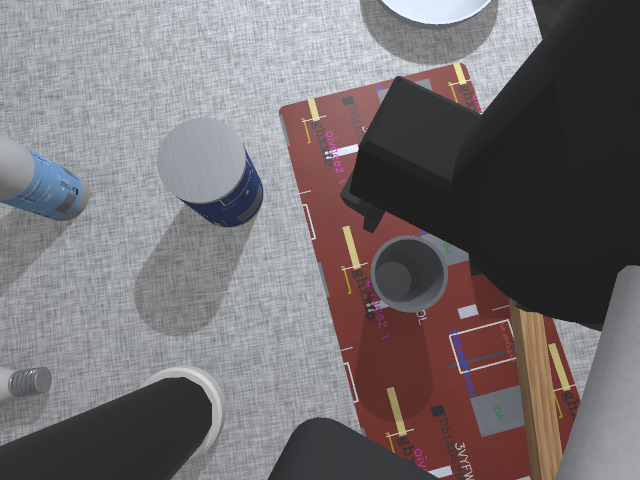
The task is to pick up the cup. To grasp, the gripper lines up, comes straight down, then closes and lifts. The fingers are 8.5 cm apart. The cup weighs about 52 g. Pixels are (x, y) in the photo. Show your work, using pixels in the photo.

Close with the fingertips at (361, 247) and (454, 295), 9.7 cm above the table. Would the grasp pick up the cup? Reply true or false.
Way in: clear.
Between the pads: nothing. They close 0.7 cm short of it.
Answer: false
